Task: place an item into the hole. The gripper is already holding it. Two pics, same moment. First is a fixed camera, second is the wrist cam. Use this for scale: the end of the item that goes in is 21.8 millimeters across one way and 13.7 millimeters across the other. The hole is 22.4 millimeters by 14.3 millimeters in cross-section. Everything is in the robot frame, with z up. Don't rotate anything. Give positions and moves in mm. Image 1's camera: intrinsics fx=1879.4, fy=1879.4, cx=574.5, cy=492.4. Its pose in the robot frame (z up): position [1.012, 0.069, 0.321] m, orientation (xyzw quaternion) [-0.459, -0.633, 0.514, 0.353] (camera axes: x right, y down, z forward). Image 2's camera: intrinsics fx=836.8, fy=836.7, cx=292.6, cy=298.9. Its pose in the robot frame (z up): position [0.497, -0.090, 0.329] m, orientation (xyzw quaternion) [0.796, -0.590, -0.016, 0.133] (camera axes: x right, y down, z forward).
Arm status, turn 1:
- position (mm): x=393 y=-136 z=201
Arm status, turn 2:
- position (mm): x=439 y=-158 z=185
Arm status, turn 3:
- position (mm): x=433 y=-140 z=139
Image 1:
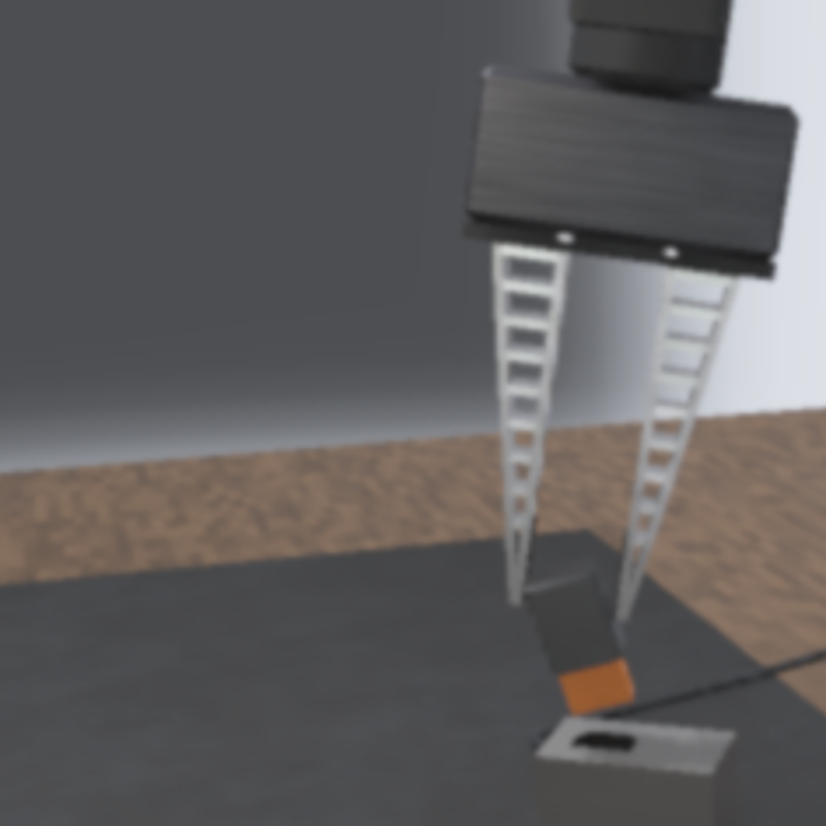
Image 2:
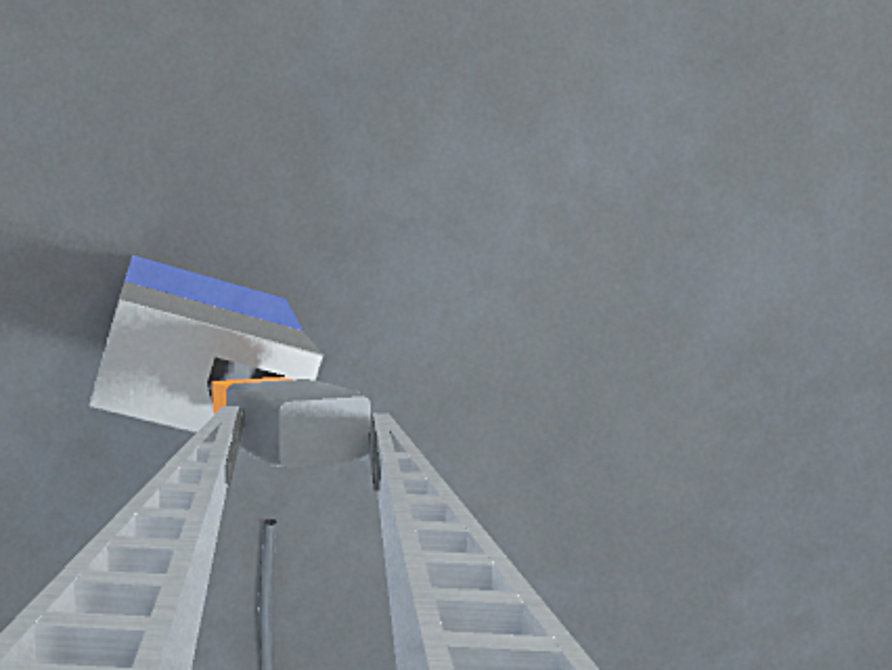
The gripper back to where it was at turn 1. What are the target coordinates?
x=393 y=-136 z=201

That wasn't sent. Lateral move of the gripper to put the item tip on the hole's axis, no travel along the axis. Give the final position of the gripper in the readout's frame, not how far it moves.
x=433 y=-140 z=139

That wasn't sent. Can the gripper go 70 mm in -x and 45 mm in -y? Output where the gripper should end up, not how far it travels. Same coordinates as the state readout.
x=363 y=-185 z=139
